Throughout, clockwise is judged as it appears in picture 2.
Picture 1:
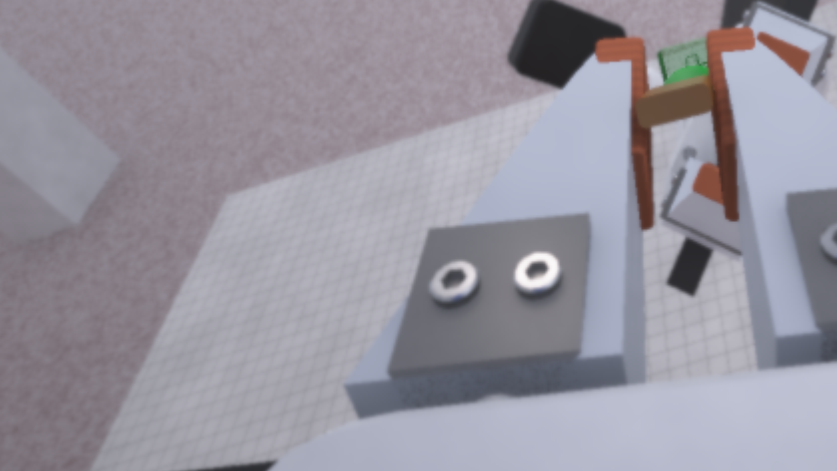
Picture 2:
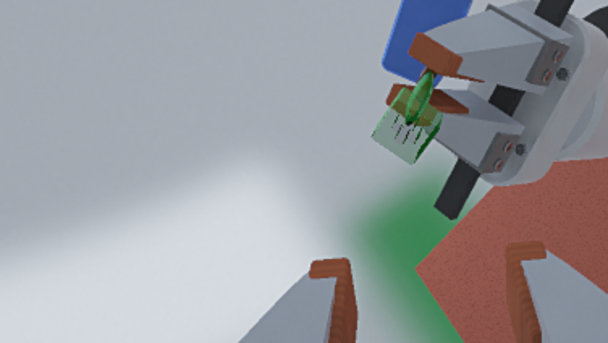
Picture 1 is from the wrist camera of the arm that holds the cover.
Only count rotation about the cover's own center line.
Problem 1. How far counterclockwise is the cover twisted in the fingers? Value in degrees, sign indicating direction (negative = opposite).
-9
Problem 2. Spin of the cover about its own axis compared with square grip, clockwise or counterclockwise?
clockwise
